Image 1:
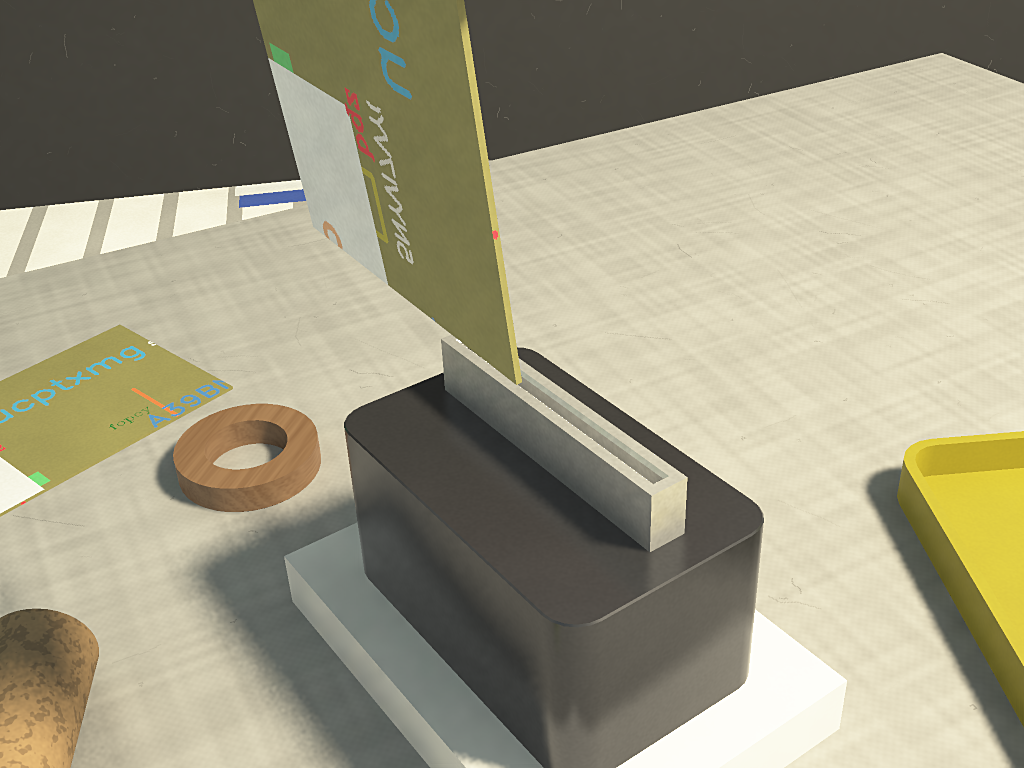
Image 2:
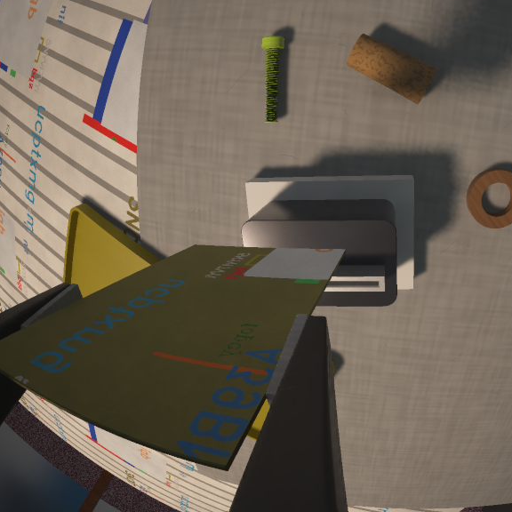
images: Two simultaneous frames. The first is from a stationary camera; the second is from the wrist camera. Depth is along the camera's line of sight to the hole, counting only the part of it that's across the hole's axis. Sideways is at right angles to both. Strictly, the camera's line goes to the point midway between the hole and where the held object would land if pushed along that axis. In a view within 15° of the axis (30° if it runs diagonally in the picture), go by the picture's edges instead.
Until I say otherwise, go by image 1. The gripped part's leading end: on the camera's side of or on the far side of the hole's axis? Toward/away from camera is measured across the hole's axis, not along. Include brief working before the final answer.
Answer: Image 1: tip at [407, 297], hole at [553, 401]
Image 2: tip at [264, 248], hole at [316, 283]
Let g be the gap along the axis, d the offset away from image 1's camera, and s the offset to the right in image 1
s ≈ -21.9 mm
In image 1 it looks 15.3 mm out along the axis: 0.82 g + 0.56 d + 0.04 s = 15.3
In image 2 it looks -19.8 mm across the axis (right is positive): 0.99 d - 0.17 s = -19.8
Solving: g = 36.0 mm, d = -23.8 mm
So: camera's side
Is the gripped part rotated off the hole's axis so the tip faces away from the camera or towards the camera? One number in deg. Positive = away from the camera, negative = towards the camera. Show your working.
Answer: If it were straight, the gripped part would be seen about 61° from end-on
It's seen about 56° from end-on
Its tail end leans 61 - 56 = 5° towards the camera, so its tip points away from the camera
So: 5
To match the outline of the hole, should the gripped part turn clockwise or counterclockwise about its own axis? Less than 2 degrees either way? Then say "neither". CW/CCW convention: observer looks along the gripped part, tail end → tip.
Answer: neither
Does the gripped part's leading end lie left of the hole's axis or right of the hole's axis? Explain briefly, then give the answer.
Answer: Tip at [407, 297], hole at [553, 401]
Gap along the axis ≈ 35.7 mm
Pushed straight in, it lands at [426, 494]
Its miss has a component of 131.4 px left
Scale that way ≈ 6.01 px/mm
Offset = 131.4 / 6.01 = 21.9 mm
So: left
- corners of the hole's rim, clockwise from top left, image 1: [460, 340], [470, 336], [662, 475], [652, 480]
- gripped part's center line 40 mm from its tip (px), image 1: [348, 29]
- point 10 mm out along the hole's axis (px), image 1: [551, 353]
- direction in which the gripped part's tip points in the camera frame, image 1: [0.12, 0.77, 0.63]
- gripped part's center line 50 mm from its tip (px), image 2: [181, 309]
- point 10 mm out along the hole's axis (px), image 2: [311, 294]
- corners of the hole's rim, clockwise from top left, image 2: [257, 280], [377, 281], [378, 286], [258, 284]
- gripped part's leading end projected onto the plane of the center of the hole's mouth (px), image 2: [291, 216]
